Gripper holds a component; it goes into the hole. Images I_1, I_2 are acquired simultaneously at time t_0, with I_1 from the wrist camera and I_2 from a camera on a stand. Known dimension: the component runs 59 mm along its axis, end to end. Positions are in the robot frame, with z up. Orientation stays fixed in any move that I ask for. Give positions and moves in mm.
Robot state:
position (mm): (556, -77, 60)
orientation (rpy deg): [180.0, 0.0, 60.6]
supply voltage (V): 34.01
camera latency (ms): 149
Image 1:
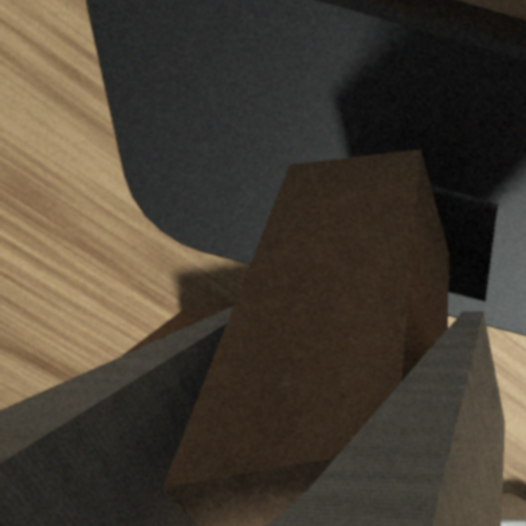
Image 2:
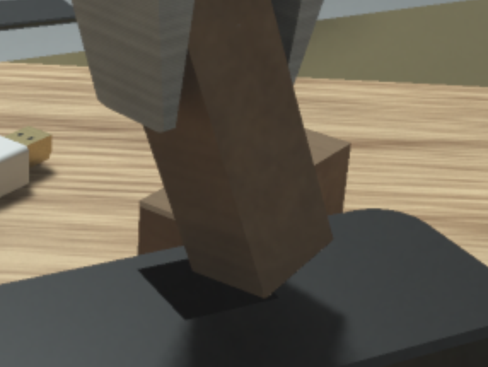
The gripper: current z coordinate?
60

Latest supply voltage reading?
34.01 V

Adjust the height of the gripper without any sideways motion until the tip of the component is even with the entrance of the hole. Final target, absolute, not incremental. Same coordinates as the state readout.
(556, -77, 53)
